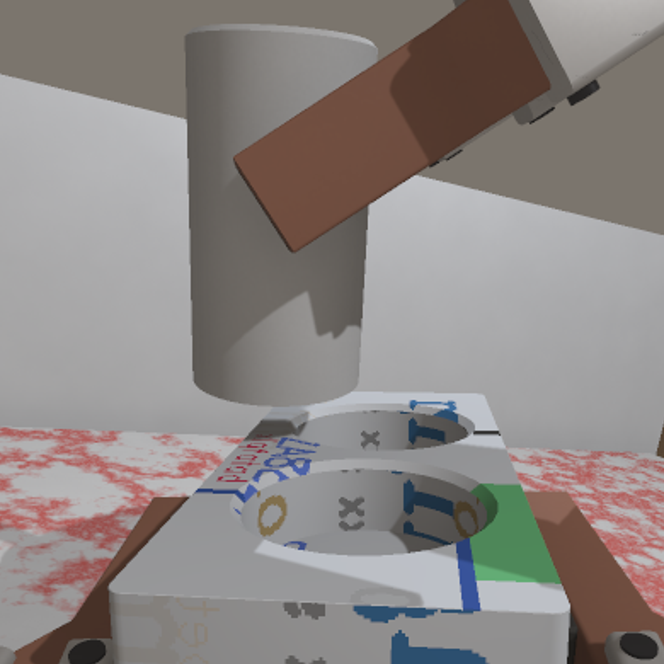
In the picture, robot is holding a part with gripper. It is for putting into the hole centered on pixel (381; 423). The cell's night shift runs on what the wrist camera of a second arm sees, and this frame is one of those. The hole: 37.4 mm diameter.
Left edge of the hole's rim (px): [295, 424]
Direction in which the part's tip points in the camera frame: [-0.05, 0.94, 0.33]
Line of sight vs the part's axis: 71°
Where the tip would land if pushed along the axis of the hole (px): [278, 426]
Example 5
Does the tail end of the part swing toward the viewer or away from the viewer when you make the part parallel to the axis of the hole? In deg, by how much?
8° away
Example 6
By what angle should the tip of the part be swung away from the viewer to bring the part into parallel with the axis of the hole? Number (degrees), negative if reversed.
-8
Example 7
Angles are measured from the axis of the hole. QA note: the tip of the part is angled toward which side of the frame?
Left
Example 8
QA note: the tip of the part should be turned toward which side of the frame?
Right
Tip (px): [276, 376]
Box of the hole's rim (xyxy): [295, 404, 467, 448]
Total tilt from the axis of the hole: 9°
